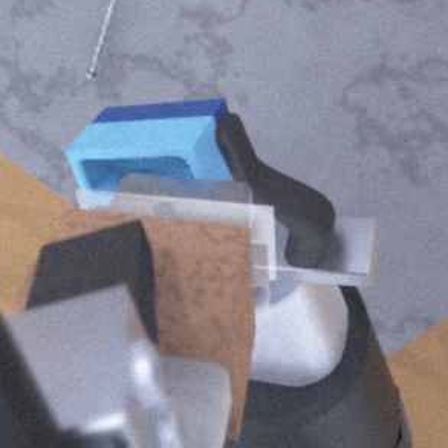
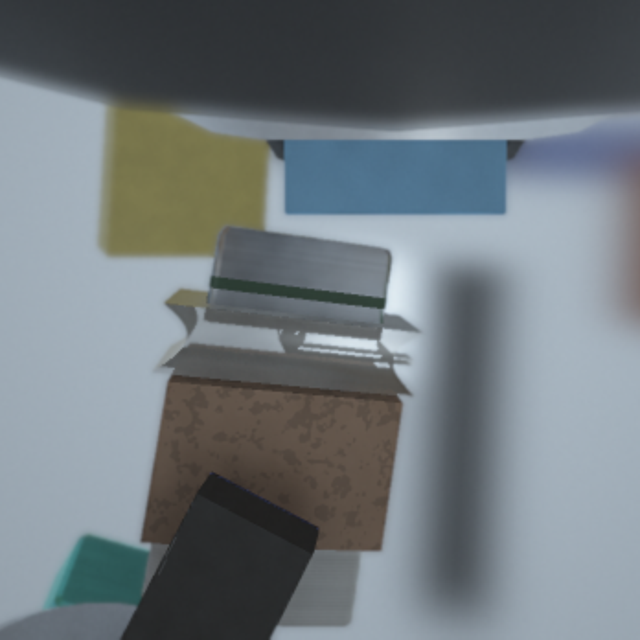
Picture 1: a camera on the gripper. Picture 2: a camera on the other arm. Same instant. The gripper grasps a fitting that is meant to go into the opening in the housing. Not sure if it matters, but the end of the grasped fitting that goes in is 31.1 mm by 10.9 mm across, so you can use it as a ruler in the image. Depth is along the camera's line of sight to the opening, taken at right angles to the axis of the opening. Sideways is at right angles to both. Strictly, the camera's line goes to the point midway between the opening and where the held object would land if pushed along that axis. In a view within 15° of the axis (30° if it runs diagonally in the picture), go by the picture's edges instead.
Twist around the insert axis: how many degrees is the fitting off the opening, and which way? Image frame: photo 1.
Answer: 12°, clockwise
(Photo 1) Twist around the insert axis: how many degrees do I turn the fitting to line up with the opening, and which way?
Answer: 12°, counterclockwise
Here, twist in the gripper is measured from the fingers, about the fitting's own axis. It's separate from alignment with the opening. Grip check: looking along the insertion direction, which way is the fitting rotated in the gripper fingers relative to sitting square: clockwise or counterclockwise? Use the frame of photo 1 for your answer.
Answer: Clockwise
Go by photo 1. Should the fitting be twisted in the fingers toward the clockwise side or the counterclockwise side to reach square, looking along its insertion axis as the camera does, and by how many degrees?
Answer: the counterclockwise side, 12 degrees
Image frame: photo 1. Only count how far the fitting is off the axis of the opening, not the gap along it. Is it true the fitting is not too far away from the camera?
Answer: Yes
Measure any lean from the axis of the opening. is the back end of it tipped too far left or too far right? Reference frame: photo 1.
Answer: right
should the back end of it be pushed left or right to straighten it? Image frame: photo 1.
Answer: left
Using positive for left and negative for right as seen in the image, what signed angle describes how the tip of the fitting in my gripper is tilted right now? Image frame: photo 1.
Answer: 8°
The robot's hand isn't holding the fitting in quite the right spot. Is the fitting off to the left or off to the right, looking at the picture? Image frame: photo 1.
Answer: It's off to the right.
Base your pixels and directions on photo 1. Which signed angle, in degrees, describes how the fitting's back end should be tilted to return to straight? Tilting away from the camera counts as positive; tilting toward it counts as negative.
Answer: +4°
